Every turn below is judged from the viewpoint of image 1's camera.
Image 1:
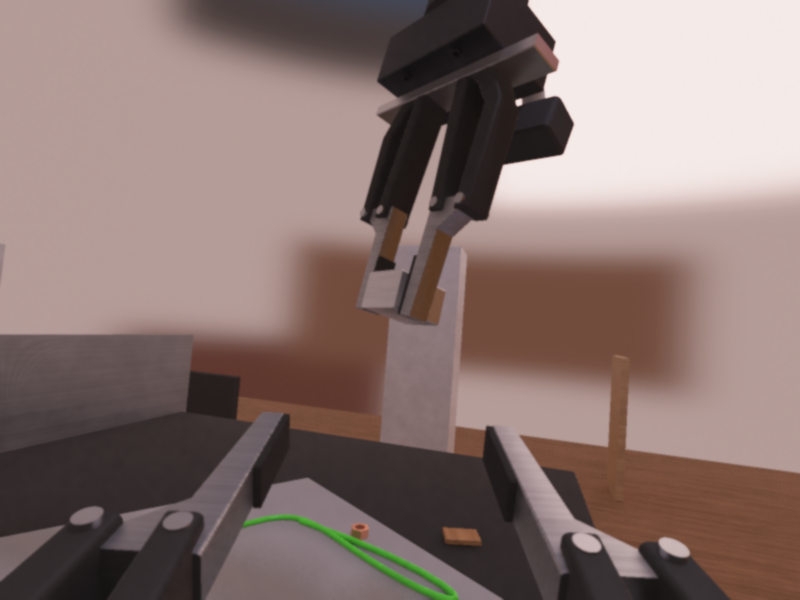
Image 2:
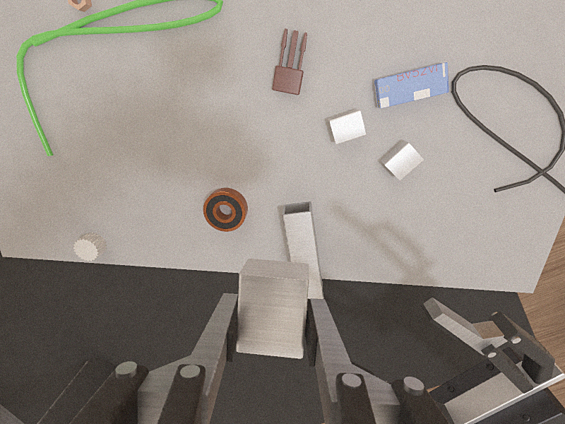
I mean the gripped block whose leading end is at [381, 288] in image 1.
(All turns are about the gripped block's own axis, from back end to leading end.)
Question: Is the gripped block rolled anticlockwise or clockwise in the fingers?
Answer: Anticlockwise
